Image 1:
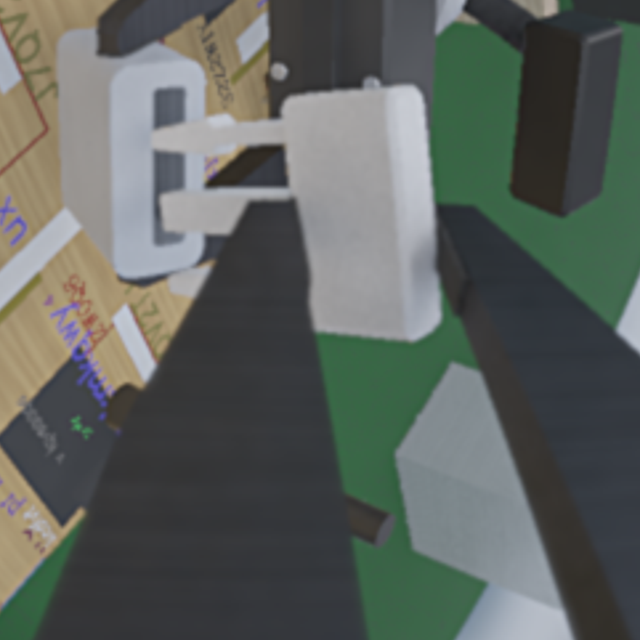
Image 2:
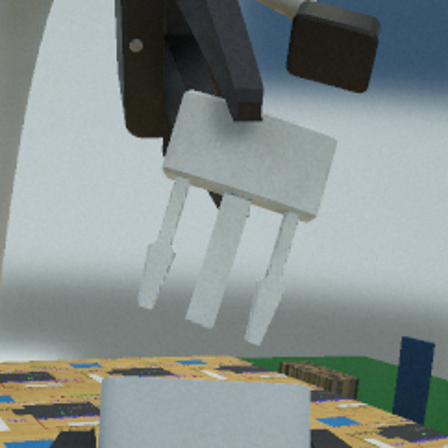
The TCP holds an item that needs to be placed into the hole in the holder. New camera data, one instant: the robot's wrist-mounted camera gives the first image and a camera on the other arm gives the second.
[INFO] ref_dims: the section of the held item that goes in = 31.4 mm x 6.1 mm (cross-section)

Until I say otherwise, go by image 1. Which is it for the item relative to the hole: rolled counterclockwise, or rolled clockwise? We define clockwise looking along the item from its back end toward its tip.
Clockwise
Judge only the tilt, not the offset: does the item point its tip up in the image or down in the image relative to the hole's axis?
Down
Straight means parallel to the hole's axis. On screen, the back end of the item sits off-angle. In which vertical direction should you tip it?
Down
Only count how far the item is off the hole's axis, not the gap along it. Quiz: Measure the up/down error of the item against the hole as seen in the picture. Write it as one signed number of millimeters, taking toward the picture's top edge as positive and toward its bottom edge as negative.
-1.6 mm
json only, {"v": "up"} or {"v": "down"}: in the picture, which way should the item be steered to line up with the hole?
{"v": "up"}
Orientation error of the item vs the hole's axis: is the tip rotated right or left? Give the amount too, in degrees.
23° left
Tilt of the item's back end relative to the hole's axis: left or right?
Right
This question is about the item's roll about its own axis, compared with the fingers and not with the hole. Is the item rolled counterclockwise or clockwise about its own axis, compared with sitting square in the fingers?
Counterclockwise
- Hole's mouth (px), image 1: (169, 168)
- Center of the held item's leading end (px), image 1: (172, 210)
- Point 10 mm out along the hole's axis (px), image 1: (190, 185)
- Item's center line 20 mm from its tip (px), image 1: (260, 211)
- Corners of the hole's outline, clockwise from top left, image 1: (152, 88), (186, 84), (185, 242), (153, 248)
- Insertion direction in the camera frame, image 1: [-0.39, -0.31, 0.87]
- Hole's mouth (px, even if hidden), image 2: (208, 388)
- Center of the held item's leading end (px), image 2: (198, 324)
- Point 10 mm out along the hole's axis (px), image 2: (208, 342)
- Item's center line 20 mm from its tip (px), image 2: (225, 238)
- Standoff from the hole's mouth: 1.59 cm
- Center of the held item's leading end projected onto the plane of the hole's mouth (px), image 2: (197, 394)
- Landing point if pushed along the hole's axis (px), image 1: (141, 180)
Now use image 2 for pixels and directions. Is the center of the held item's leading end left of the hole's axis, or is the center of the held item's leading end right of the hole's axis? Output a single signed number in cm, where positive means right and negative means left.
-0.22
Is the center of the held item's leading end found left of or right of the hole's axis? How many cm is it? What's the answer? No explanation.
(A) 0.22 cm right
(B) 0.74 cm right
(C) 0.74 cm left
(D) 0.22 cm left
D
